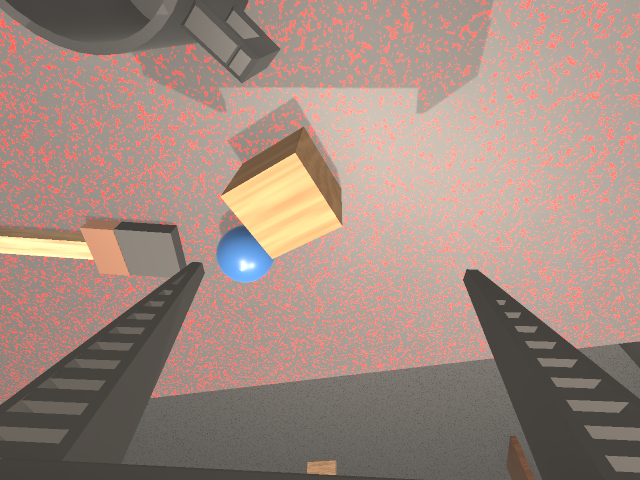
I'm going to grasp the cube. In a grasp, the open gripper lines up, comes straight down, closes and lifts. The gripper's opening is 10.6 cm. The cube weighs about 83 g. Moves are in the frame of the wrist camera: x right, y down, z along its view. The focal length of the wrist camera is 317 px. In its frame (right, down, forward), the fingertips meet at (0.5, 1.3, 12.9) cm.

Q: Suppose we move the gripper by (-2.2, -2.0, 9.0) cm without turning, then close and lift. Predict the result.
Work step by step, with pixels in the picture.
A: Open fingertips: (220, 227) and (373, 230)
Their height above the table: 3.0 cm
Way in: clear.
The fingers overlap it by 2.2 cm from their tips.
They only catch its edge, so the first finger pushes it aside.
Answer: A finger catches its edge, and pushes it aside.
